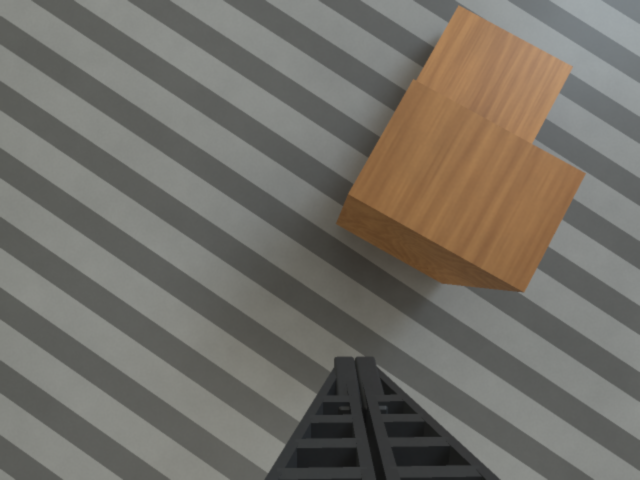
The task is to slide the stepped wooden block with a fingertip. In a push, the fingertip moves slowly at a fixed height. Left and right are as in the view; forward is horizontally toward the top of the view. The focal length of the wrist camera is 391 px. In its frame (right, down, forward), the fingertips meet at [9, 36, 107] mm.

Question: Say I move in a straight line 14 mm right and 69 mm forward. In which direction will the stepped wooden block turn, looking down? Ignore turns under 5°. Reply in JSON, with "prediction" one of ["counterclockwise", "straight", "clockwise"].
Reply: {"prediction": "clockwise"}

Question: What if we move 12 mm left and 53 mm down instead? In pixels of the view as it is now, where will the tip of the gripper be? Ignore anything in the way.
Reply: [312, 338]

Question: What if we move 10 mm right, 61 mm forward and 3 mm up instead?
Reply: [389, 151]

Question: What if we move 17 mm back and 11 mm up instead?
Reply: [358, 454]

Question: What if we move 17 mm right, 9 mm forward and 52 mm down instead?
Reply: [382, 317]

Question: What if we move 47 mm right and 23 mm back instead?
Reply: [528, 461]
